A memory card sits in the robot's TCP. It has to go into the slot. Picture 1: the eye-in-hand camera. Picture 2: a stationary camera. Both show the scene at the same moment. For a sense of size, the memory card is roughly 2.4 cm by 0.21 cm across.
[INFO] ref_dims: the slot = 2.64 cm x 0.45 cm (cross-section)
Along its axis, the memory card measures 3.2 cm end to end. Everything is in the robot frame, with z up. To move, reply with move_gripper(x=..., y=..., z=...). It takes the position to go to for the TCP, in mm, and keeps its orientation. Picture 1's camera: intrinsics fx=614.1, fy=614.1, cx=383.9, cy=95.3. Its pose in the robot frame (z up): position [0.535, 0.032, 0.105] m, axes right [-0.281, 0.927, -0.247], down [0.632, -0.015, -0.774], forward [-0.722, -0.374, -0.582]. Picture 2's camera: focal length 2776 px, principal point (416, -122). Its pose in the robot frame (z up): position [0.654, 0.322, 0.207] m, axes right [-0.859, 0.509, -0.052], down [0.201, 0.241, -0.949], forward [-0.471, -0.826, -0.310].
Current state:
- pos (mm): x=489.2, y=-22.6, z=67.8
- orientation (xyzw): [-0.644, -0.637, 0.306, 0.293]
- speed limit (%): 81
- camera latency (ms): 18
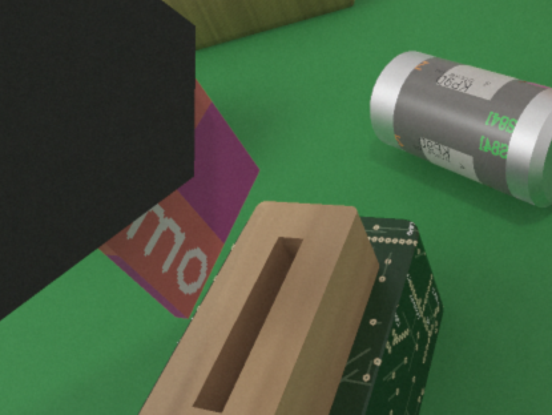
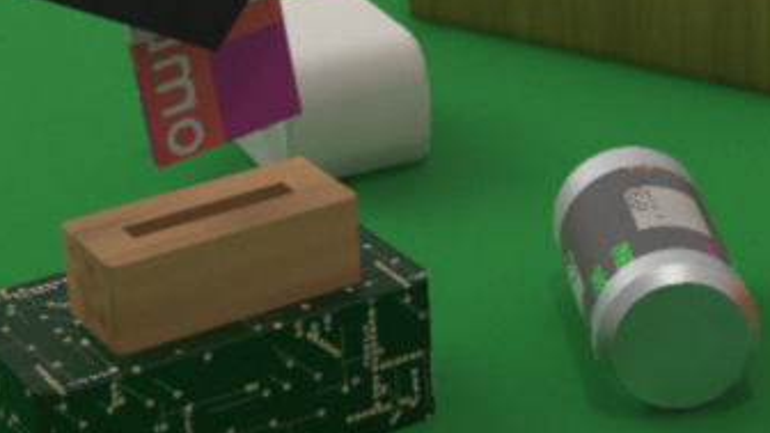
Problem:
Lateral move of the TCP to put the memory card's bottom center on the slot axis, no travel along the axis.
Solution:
move_gripper(x=495.8, y=-17.2, z=67.8)
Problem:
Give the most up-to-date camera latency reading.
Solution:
18 ms
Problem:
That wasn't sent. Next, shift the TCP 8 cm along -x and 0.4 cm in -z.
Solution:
move_gripper(x=409.2, y=-22.6, z=63.8)
